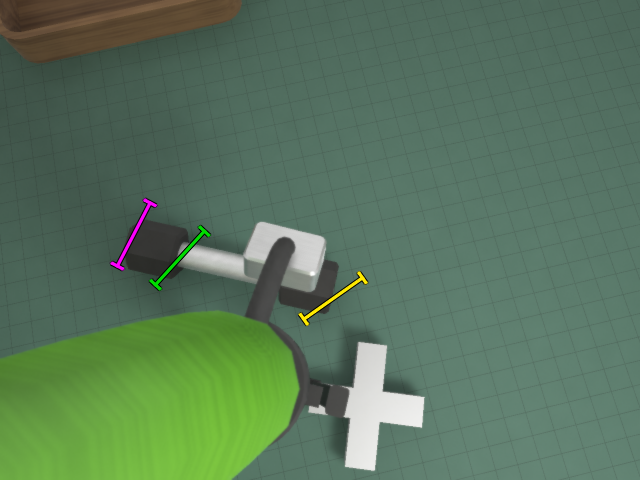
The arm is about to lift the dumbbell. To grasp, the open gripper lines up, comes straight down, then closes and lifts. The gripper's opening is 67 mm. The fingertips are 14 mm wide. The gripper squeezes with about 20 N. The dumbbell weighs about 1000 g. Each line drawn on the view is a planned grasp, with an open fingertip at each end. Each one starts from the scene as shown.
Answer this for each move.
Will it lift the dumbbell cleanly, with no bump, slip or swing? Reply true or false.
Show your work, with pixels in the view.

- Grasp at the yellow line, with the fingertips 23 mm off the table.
Open fingertips: [303, 319] and [362, 277]
Way in: clear.
The fingers overlap it by 21 mm from their tips.
They meet a corner or a slope.
That's too steep for friction to hold.
Answer: false

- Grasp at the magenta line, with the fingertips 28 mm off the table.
Open fingertips: [117, 266] and [150, 202]
Way in: clear.
The fingers overlap it by 15 mm from their tips.
They meet a corner or a slope.
That's too steep for friction to hold.
Answer: false
